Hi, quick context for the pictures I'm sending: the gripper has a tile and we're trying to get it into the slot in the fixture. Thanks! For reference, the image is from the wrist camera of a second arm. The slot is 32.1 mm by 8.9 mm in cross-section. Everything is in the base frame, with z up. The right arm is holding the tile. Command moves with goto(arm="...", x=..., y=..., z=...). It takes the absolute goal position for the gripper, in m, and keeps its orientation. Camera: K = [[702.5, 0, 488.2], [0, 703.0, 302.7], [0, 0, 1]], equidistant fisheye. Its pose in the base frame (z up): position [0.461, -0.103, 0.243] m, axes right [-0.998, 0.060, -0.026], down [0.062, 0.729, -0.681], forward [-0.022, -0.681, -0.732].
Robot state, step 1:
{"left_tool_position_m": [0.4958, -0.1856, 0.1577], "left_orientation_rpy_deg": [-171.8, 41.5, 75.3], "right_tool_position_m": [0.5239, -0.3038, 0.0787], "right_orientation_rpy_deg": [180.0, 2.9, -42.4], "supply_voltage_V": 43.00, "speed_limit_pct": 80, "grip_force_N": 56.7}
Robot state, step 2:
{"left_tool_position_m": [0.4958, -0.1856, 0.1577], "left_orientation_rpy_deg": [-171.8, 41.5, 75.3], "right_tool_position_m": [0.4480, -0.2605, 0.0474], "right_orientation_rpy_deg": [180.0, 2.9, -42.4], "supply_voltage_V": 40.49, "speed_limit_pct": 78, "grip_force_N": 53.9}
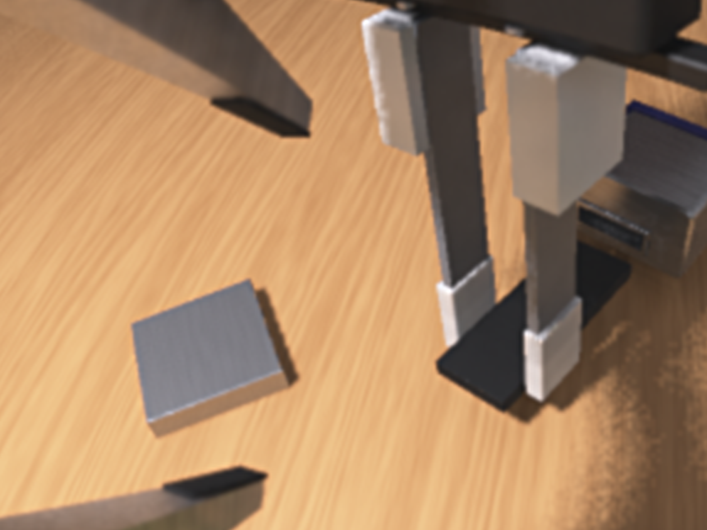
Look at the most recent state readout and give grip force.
53.9 N

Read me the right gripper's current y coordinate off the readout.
-0.2605 m
